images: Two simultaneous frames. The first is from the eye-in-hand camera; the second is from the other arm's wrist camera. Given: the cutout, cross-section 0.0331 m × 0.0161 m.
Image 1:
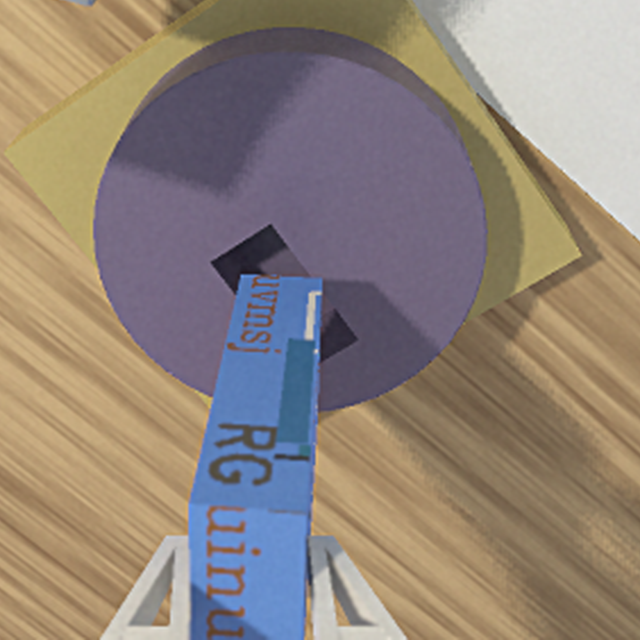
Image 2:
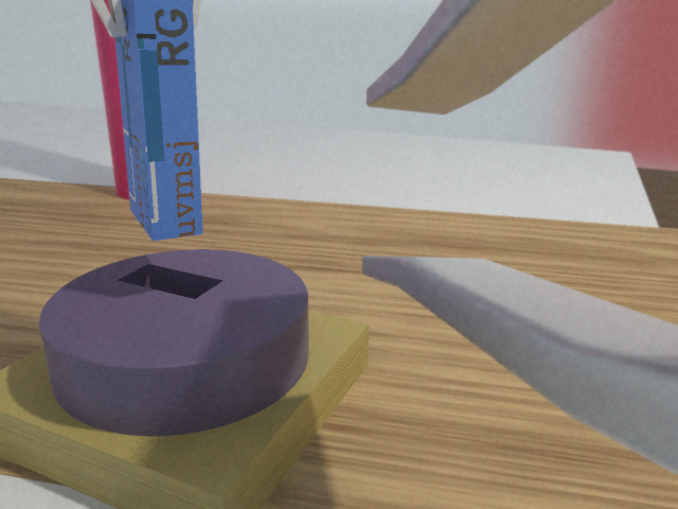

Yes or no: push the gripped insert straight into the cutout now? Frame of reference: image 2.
No. Turn the gripped insert 36° anticlockwise, as seen from its back end. Then guide it straight in.
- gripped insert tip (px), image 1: [279, 351]
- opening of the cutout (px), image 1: [284, 301]
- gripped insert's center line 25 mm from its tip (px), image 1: [270, 422]
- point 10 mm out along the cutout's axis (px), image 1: [283, 323]
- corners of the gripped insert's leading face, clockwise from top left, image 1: [241, 274], [322, 278], [317, 426], [239, 421]
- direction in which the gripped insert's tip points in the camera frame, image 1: [0.10, -0.29, 0.95]
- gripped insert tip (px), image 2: [165, 221]
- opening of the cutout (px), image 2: [170, 280]
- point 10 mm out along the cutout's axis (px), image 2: [167, 253]
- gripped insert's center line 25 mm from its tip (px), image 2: [159, 147]
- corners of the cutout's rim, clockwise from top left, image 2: [116, 280], [148, 263], [223, 280], [195, 299]
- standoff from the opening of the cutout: 21.3 mm
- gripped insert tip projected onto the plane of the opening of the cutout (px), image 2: [170, 280]
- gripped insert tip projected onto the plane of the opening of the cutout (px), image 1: [283, 301]
